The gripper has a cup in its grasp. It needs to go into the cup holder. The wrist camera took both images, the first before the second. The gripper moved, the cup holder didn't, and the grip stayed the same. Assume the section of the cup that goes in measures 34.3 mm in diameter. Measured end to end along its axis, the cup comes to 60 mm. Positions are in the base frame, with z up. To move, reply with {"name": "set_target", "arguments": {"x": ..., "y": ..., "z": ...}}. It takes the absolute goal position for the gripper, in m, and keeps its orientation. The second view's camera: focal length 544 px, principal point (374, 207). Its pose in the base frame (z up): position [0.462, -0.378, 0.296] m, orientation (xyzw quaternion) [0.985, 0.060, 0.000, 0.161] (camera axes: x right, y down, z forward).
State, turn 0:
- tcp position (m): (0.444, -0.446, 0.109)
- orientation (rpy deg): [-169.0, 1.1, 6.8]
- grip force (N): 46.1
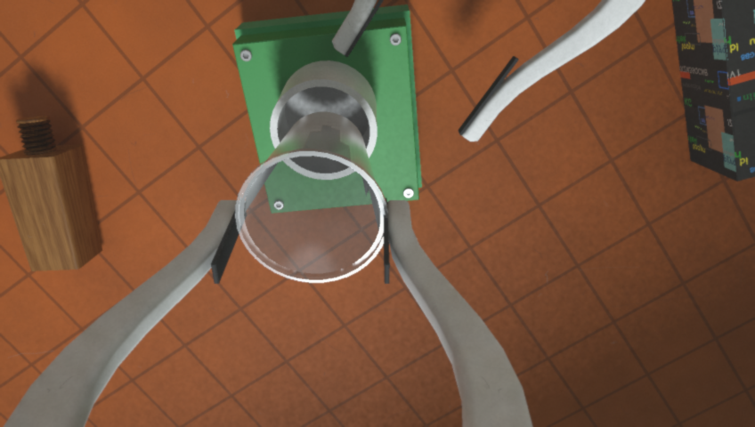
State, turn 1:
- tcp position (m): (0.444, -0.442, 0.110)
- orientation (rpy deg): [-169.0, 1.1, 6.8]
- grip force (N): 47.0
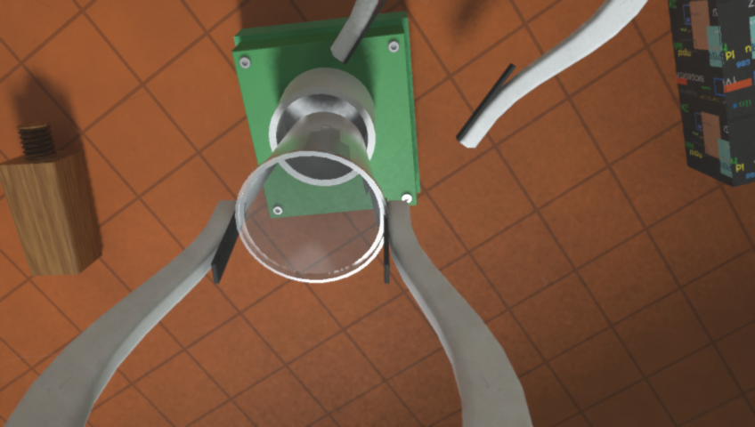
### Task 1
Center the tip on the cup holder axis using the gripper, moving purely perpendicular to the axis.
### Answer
{"name": "set_target", "arguments": {"x": 0.442, "y": -0.440, "z": 0.111}}

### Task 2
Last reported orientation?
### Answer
[-169.0, 1.1, 6.8]

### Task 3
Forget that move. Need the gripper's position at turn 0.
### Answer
(0.444, -0.446, 0.109)
